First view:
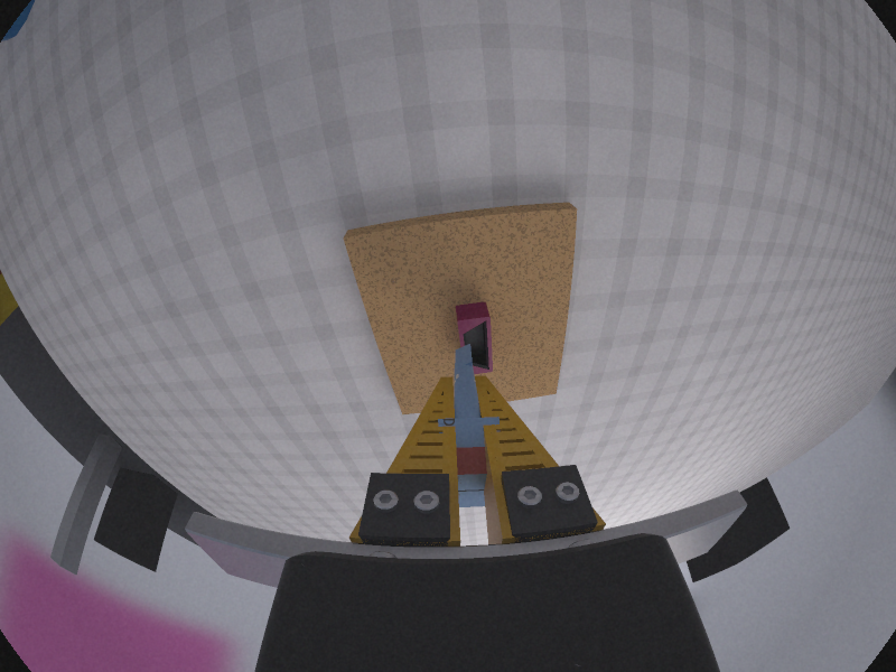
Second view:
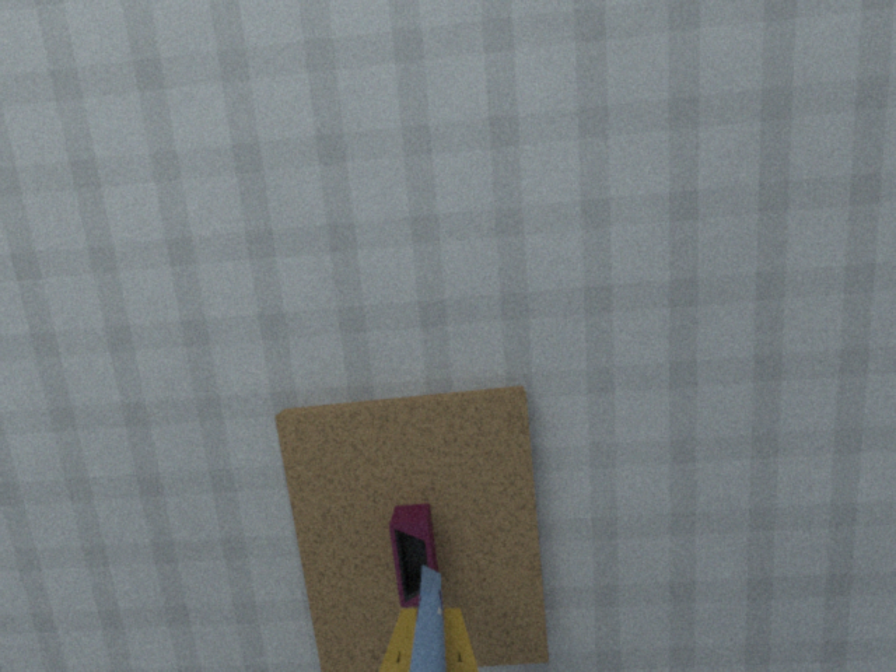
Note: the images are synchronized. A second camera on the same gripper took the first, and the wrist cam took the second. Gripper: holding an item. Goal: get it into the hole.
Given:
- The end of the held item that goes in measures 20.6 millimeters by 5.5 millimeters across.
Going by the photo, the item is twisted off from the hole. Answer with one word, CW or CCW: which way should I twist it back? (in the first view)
CCW

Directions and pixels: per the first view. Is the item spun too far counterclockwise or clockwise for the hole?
Clockwise

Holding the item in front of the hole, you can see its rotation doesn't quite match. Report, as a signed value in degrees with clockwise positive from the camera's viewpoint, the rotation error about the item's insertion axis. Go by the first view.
+6.1 degrees

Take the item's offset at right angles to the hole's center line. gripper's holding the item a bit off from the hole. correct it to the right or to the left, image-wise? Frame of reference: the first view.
to the right

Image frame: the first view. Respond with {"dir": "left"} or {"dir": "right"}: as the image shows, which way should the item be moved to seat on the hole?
{"dir": "right"}

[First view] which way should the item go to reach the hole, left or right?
right

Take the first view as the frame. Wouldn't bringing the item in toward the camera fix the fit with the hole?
No

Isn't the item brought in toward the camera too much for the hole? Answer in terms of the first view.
Yes

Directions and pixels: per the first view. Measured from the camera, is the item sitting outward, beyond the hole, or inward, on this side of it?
Inward

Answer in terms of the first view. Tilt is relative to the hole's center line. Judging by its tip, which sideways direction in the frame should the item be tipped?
Left

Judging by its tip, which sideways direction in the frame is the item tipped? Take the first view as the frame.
Right

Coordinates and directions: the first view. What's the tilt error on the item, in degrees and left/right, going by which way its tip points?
2.5° right
